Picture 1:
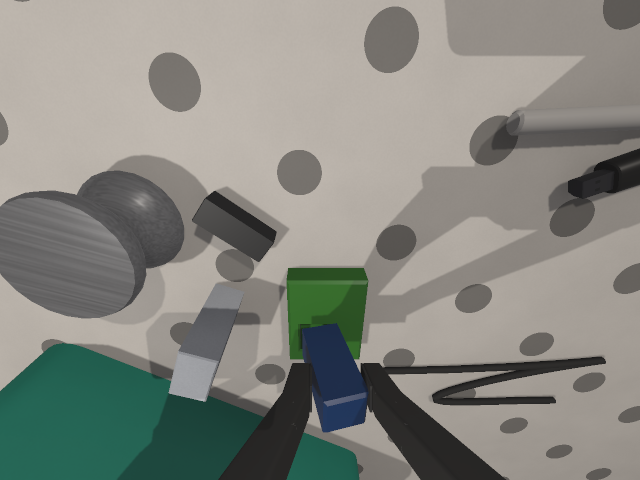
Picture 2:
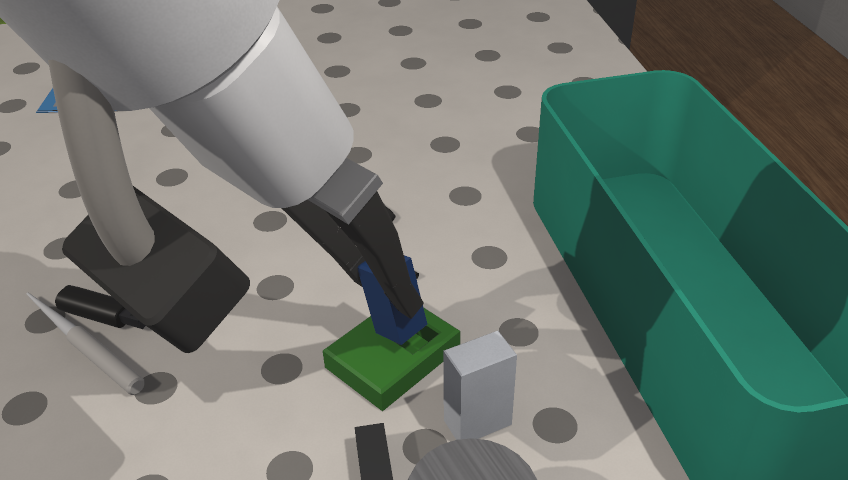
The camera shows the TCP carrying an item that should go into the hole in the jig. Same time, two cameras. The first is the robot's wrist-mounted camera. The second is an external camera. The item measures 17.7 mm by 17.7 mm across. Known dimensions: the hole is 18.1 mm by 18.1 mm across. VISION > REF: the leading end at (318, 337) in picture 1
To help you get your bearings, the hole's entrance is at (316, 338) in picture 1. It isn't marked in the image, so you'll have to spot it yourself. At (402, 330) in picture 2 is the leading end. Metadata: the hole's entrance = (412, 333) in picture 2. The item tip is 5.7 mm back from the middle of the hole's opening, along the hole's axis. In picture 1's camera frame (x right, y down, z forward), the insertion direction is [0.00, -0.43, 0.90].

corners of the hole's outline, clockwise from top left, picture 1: (299, 325), (334, 325), (332, 350), (300, 350)
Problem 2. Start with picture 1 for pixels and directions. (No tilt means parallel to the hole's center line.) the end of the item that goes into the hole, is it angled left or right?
left
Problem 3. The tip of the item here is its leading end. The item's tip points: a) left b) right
a
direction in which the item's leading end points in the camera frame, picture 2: [0.19, 0.84, 0.50]
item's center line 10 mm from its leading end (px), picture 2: (397, 313)
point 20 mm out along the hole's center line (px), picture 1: (317, 370)
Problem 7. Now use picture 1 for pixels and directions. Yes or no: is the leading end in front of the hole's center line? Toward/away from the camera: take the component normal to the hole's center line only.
yes
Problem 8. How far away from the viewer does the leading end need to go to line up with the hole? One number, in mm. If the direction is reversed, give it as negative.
5.9
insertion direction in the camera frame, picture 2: [0.02, 0.78, 0.63]
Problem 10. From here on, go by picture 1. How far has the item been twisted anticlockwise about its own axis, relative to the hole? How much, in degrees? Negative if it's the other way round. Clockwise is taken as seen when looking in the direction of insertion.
0.0
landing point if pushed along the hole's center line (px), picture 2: (402, 339)
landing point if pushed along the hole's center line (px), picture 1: (318, 329)
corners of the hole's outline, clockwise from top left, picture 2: (385, 334), (411, 314), (438, 332), (412, 352)
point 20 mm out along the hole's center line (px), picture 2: (411, 303)
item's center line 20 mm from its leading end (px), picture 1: (330, 370)
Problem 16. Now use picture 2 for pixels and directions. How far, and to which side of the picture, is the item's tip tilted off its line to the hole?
9.8° to the right
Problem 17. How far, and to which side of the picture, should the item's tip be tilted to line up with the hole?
9.8° to the left
